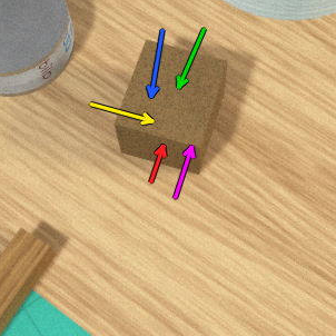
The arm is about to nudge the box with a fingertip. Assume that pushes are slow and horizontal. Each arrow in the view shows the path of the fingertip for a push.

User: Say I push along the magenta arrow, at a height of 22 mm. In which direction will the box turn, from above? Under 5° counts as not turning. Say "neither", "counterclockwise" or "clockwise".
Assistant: counterclockwise
